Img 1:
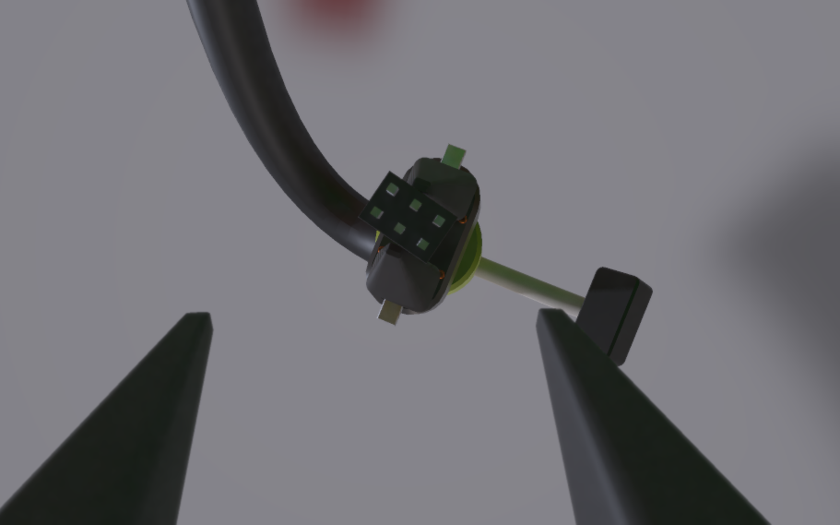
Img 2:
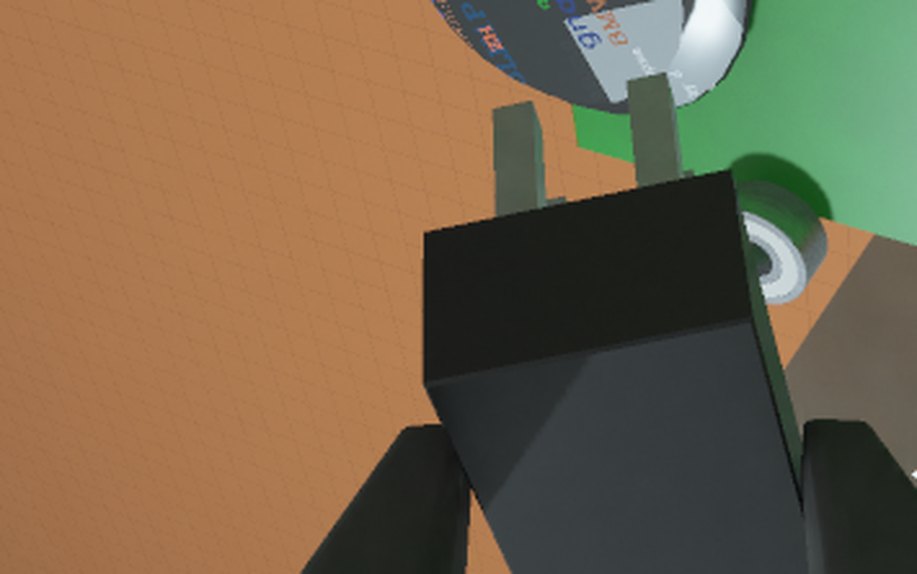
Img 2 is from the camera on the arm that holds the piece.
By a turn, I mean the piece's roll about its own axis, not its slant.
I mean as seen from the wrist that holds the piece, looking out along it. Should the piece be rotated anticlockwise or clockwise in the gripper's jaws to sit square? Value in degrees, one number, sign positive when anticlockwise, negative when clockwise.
-12
